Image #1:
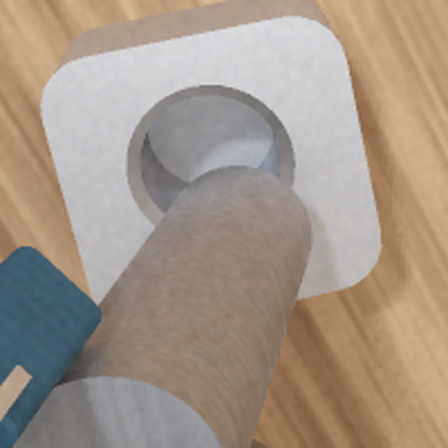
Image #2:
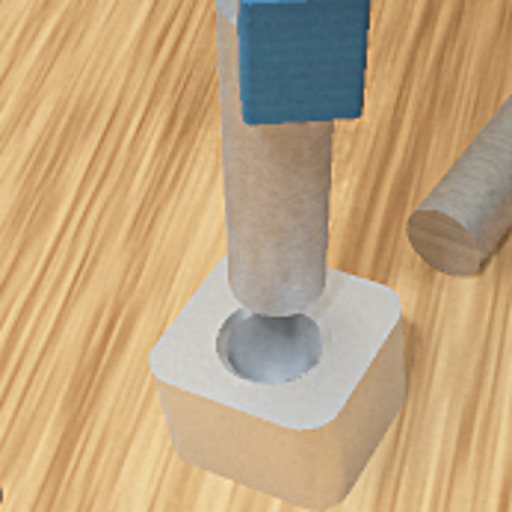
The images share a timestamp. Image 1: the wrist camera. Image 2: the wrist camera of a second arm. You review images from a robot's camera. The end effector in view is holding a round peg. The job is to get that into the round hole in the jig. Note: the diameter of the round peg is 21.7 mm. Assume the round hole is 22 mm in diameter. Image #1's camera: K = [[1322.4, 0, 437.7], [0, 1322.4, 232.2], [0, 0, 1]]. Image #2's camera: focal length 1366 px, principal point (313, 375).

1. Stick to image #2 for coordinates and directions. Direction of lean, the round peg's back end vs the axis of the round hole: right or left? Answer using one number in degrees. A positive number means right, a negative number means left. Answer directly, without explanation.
+5.6

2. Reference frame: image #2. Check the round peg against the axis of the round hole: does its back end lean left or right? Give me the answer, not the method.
right

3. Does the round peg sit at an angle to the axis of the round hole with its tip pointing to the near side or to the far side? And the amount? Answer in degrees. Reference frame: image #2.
far side, 7.7°

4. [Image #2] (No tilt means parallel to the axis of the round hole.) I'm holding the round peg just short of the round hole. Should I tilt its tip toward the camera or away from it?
Toward the camera.

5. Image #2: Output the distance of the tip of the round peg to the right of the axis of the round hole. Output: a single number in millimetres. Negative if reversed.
+3.1

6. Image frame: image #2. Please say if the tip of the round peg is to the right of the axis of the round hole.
yes

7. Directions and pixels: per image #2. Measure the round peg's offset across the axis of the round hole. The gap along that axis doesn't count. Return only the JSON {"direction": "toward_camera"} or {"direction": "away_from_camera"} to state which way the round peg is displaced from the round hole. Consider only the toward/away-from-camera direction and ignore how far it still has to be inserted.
{"direction": "away_from_camera"}

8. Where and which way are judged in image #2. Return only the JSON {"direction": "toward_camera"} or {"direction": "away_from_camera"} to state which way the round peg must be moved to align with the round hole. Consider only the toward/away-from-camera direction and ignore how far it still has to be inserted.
{"direction": "toward_camera"}
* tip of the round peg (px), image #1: (240, 235)
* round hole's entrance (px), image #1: (211, 167)
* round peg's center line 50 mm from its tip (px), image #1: (176, 361)
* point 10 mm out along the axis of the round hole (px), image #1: (211, 184)
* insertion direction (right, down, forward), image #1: [-0.16, -0.30, 0.94]
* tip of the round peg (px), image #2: (277, 276)
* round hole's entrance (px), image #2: (273, 339)
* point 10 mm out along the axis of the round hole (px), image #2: (268, 309)
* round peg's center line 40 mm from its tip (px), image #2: (277, 153)
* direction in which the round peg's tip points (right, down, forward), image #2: [-0.02, 0.55, 0.84]
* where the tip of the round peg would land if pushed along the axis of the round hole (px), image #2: (282, 310)
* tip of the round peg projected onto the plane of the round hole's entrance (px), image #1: (238, 214)
